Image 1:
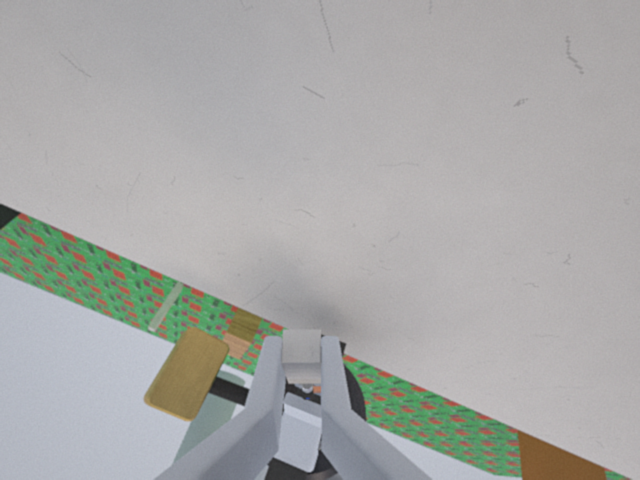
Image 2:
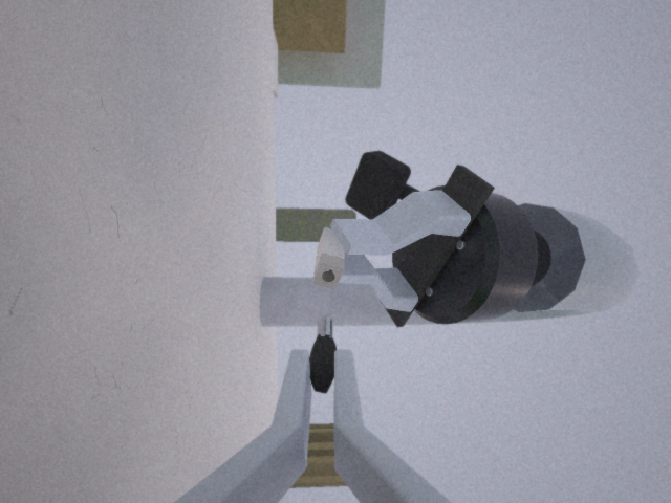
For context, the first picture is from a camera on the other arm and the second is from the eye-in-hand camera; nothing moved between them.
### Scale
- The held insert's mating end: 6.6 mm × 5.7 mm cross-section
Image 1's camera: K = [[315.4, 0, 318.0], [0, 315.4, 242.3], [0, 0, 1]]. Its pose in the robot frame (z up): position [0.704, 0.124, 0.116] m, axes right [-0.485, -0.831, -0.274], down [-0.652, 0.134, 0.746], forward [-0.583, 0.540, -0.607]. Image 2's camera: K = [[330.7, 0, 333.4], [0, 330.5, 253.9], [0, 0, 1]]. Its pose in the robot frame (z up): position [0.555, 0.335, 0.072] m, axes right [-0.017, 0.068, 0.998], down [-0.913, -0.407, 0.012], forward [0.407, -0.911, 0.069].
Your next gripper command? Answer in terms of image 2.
It's lined up and straight, so guide it straight in.
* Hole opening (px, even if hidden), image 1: (305, 369)
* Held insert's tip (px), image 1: (307, 382)
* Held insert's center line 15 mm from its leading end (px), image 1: (307, 389)
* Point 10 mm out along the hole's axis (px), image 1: (305, 374)
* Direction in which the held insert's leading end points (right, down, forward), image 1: [0.00, -0.57, -0.82]
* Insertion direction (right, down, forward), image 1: [0.00, -0.57, -0.82]
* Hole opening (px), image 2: (328, 276)
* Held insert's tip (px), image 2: (325, 321)
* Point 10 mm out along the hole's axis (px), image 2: (327, 291)
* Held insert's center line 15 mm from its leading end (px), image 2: (323, 354)
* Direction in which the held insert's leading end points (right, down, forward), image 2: [0.02, -0.56, 0.83]
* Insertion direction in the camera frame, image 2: [0.02, -0.56, 0.83]
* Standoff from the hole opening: 0.0263 m
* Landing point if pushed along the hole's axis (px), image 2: (328, 276)
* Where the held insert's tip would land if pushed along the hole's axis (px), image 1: (304, 368)
